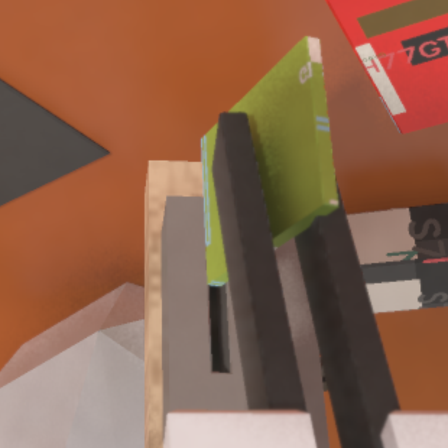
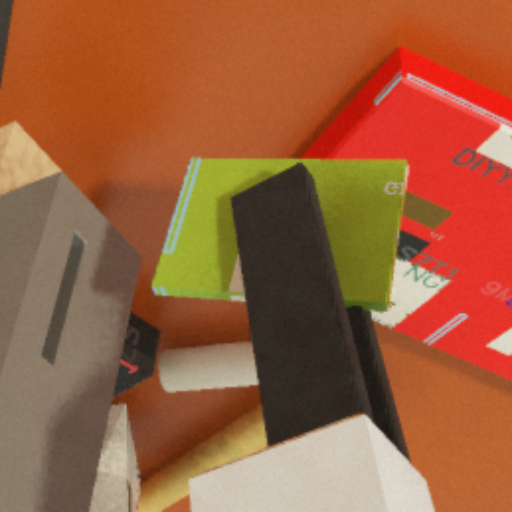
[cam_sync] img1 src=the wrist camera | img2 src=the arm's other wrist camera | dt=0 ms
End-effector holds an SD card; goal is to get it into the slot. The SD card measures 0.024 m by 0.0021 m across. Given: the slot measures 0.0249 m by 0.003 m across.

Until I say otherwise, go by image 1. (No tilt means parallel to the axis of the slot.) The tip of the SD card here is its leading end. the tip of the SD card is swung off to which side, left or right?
left
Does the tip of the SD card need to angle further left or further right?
Further right
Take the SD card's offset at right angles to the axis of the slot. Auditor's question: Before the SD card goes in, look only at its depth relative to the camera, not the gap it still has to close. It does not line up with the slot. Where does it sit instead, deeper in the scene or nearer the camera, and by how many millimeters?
Deeper in the scene, 3.0 mm
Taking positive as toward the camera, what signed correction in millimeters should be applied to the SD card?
+3.0 mm
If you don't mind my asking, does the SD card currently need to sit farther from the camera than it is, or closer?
closer
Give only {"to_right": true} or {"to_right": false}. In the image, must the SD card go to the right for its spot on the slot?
{"to_right": true}
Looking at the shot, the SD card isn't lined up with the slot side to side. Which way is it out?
Left
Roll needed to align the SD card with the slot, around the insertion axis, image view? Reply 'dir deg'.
cw 3
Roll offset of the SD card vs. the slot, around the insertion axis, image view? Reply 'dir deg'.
ccw 3
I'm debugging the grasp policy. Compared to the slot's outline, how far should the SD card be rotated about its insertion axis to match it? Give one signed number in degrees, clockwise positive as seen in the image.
3°
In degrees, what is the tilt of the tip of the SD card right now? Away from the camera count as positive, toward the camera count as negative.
+3°
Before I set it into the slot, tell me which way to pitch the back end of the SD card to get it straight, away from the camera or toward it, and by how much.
Away from the camera by 3°
